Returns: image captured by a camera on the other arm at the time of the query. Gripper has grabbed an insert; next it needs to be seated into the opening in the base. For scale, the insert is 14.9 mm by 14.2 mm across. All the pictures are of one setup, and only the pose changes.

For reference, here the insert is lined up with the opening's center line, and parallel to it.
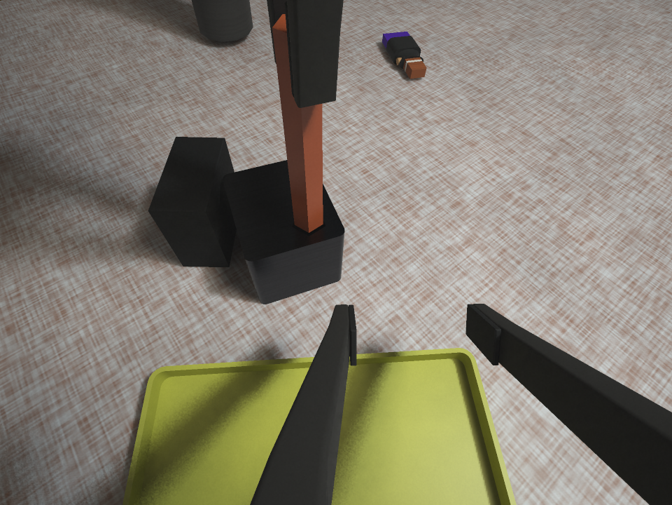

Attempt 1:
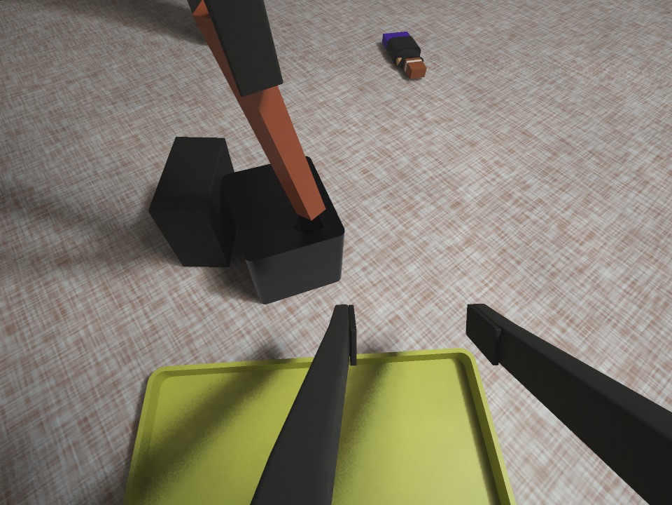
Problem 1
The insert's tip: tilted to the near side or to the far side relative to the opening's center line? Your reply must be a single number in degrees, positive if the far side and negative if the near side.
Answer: 5
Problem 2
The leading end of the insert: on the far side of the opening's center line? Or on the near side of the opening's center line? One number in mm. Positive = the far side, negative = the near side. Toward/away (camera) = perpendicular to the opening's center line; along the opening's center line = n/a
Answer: -1.2
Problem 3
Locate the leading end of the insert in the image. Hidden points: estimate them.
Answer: [311, 207]

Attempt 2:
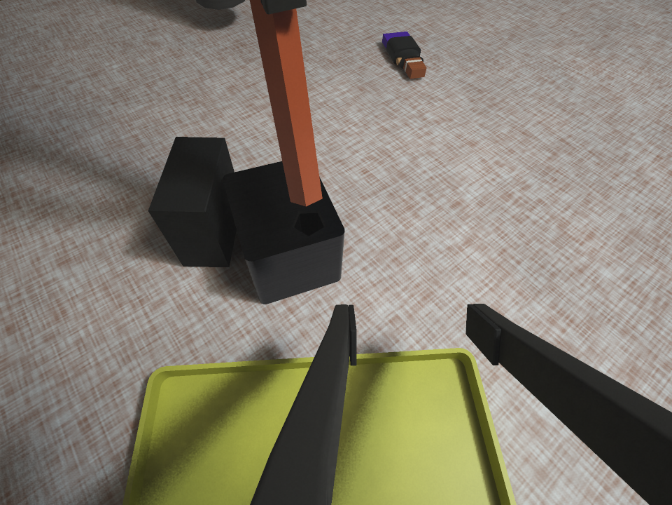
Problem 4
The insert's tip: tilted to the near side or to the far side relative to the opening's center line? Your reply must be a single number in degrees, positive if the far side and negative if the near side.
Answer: -18
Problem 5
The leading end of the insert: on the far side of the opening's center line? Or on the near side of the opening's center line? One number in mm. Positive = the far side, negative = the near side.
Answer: -4.6
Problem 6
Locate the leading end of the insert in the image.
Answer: [306, 197]

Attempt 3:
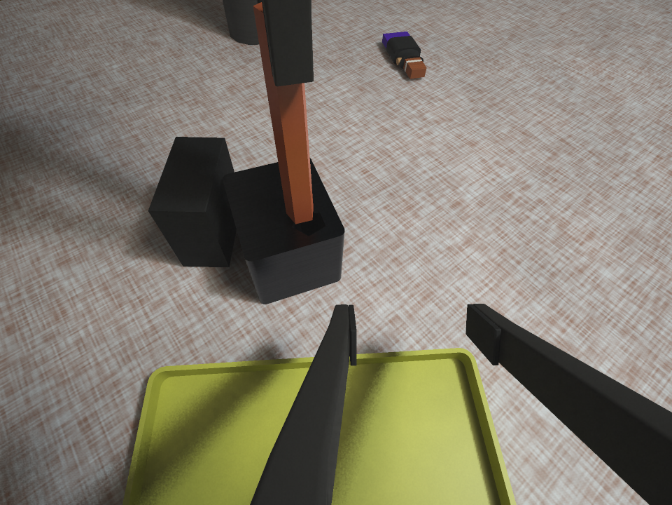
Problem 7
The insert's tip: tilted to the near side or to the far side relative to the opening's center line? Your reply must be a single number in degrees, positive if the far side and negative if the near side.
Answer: -3
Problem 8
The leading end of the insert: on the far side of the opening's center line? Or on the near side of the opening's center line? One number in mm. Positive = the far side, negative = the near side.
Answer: 4.6
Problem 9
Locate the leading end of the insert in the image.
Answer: [301, 213]

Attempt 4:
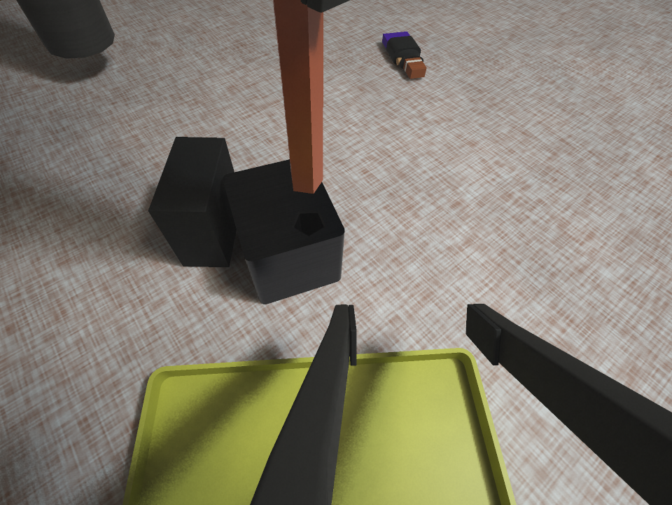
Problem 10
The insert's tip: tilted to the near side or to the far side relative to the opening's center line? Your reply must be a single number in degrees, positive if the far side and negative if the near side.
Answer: 3
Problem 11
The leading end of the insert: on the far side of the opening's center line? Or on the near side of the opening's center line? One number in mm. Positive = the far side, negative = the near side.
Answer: -0.2
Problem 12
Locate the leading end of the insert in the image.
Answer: [306, 181]

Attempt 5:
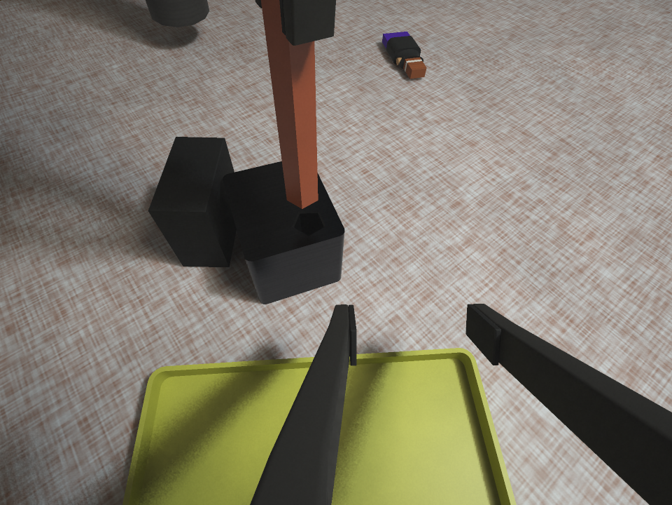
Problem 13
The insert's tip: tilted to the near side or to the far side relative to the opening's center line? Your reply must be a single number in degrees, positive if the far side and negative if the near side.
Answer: 0
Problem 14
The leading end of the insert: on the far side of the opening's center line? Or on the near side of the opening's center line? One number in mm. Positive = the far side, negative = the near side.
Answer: -0.5
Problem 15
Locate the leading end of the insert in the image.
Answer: [302, 196]

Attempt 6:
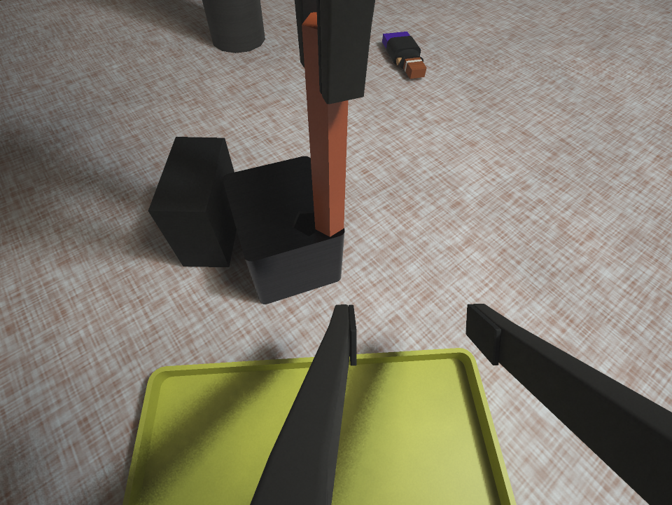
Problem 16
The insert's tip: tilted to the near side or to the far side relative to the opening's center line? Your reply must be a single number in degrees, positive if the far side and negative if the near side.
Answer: -3
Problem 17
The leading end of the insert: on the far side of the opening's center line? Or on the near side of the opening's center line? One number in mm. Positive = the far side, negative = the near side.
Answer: -3.5
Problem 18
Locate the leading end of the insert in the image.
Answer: [329, 225]

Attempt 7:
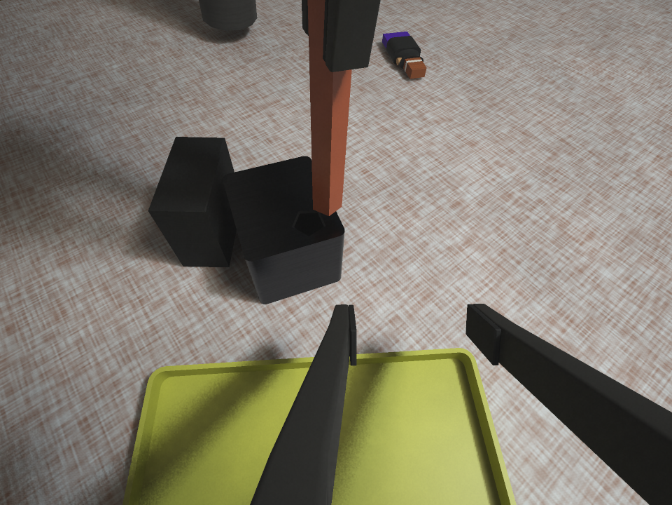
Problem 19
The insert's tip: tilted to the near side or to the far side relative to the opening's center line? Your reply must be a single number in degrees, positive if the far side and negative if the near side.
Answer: -1
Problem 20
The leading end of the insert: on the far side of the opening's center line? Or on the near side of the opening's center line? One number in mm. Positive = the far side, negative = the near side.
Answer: 3.4
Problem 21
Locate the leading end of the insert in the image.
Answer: [326, 204]
